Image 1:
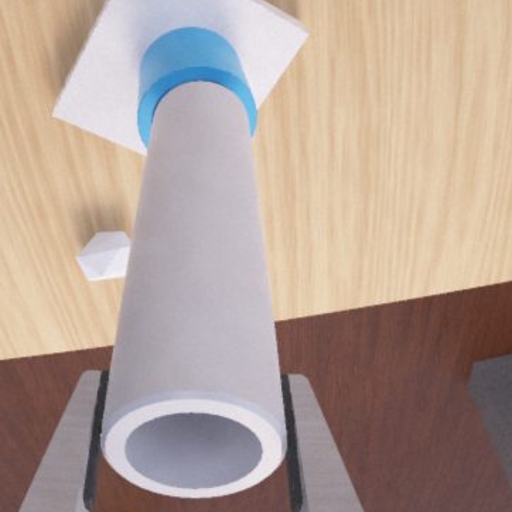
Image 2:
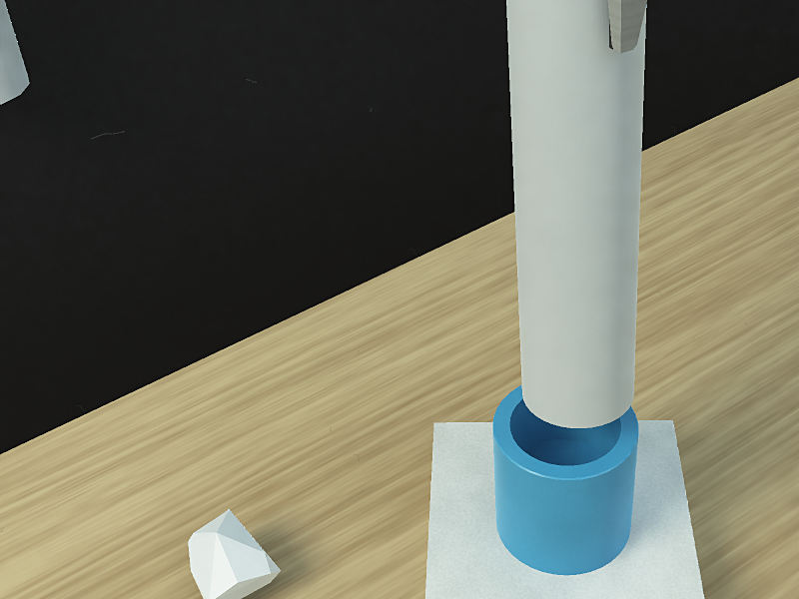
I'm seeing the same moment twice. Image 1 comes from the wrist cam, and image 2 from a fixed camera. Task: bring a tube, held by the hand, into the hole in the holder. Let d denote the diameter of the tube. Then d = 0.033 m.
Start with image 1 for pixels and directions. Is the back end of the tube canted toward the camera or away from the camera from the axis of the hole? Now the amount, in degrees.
toward, 2.2 degrees
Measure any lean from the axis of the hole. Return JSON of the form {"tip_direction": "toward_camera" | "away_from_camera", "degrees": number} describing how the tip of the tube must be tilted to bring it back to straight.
{"tip_direction": "toward_camera", "degrees": 2.2}
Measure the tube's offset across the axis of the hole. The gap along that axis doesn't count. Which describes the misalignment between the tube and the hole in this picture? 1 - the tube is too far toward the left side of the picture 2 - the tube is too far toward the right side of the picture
2
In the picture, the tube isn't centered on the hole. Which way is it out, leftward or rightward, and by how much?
Rightward, 0.8 mm
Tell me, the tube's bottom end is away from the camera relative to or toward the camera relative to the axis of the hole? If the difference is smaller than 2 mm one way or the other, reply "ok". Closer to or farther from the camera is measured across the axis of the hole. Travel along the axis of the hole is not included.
toward
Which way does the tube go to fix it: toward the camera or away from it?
Away from the camera, 4.0 mm.
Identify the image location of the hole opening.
[197, 121]
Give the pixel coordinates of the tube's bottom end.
[200, 125]
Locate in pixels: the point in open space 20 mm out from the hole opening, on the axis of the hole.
[202, 147]
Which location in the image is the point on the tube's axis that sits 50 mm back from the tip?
[198, 202]
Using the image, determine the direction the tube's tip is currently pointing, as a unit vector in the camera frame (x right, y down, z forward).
[-0.01, -0.61, 0.79]
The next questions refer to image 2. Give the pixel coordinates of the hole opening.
[565, 424]
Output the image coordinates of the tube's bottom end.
[577, 391]
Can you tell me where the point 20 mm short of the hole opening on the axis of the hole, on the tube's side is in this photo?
[566, 376]
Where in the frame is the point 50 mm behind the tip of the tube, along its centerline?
[577, 250]
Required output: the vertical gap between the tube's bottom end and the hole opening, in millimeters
11.9 mm
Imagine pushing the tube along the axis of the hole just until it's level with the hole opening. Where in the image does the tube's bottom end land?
[576, 419]
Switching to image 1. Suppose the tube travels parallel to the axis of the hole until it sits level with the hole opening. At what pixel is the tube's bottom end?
[198, 111]
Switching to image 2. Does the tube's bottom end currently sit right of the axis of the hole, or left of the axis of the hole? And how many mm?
right, 3.5 mm
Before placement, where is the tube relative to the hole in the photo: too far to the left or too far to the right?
It's too far to the right.
